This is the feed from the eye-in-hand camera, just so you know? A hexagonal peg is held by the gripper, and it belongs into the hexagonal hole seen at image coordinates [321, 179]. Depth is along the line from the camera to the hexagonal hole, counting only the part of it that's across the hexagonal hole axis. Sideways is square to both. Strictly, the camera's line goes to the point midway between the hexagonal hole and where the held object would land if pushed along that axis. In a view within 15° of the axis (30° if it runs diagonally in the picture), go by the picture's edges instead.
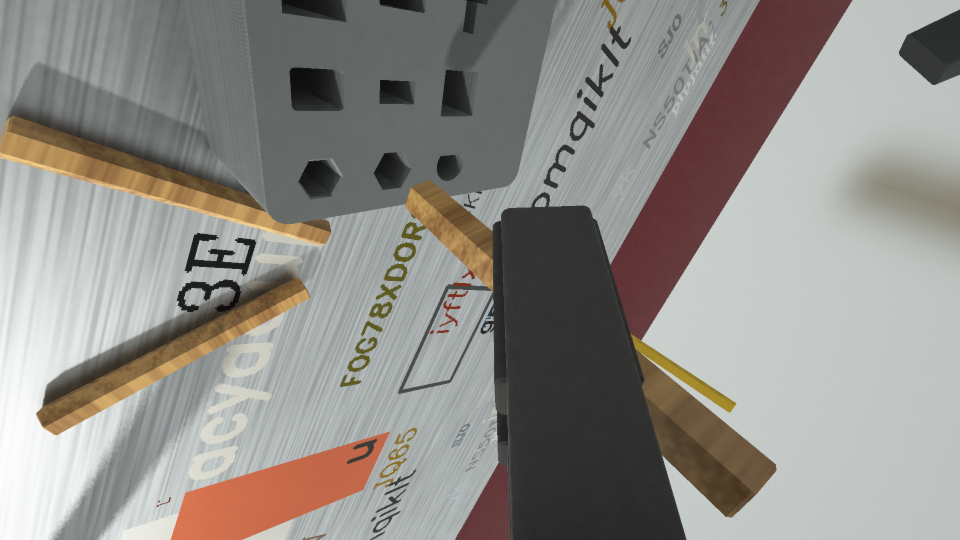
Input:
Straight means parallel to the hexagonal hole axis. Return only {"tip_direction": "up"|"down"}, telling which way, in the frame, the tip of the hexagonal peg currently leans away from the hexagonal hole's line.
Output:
{"tip_direction": "up"}
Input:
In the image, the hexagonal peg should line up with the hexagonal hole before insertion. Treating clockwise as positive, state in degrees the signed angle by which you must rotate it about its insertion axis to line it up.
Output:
+18°
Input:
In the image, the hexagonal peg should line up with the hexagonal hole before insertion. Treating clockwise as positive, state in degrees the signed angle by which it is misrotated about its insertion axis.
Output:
-18°
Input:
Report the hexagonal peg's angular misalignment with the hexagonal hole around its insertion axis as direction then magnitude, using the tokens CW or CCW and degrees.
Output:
CCW 18
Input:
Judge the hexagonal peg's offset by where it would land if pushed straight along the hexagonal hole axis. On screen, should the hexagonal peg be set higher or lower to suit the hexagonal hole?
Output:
lower
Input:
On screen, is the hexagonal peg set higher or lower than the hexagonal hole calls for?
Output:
higher
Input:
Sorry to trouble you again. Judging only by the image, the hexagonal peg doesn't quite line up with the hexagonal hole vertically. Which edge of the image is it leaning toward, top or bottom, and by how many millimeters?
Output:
Top, 10.4 mm
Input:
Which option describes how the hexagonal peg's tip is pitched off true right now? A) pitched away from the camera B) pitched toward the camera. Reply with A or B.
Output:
A
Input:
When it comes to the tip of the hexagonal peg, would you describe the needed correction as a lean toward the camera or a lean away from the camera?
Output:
Toward
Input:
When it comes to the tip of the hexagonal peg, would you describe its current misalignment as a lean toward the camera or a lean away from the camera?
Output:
Away
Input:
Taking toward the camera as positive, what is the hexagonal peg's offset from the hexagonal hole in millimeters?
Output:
-12.9 mm
